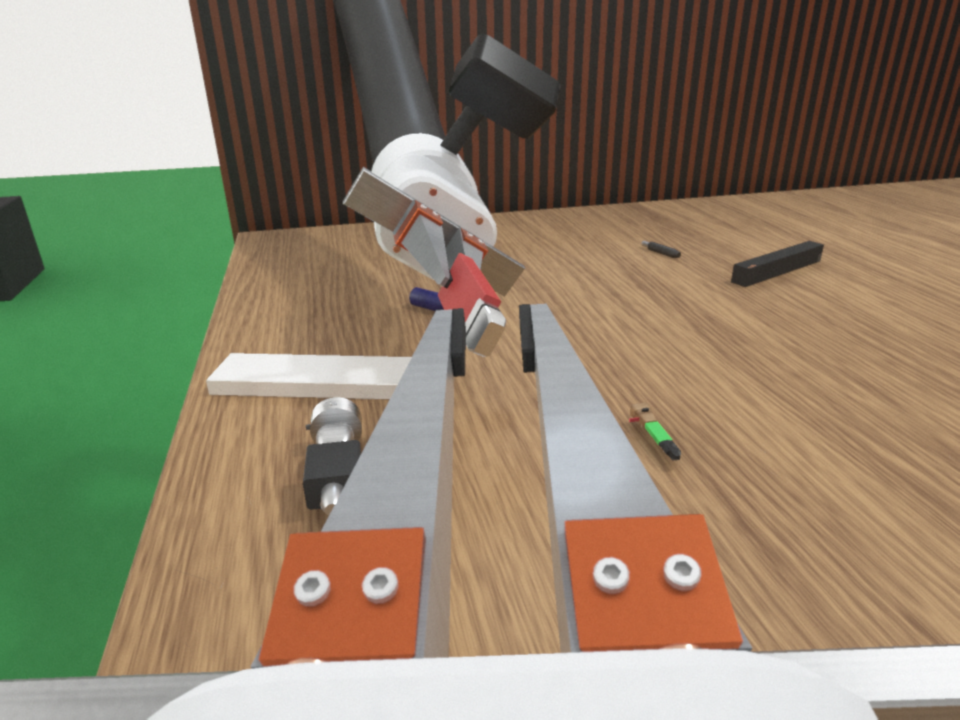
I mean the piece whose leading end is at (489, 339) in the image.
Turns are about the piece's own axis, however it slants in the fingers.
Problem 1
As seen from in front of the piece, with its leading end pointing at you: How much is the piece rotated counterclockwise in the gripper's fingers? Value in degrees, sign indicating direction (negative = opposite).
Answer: 5.9
